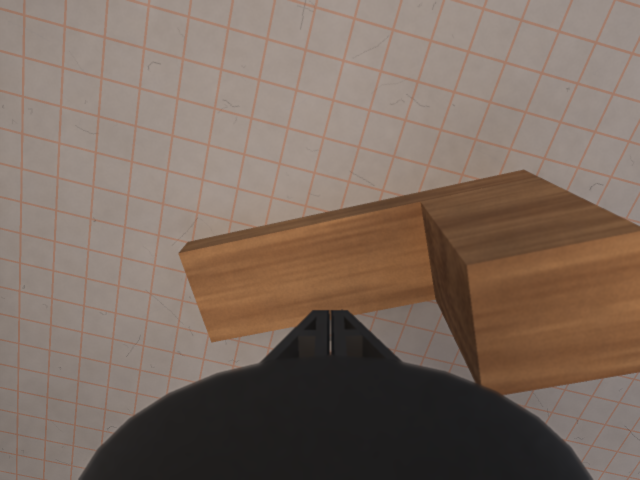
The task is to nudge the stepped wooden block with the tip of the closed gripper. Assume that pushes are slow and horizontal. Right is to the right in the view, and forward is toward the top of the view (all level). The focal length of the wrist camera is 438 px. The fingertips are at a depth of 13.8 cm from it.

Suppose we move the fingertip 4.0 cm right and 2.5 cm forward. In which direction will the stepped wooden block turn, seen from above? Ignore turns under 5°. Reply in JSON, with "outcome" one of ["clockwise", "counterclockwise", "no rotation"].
{"outcome": "clockwise"}

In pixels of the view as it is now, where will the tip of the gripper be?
(465, 250)

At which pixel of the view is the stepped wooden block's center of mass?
(442, 267)

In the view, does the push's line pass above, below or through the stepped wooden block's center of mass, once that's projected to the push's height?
Above it

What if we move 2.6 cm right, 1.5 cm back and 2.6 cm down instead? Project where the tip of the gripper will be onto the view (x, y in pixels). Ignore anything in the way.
(397, 323)

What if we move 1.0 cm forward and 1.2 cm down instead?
(330, 279)
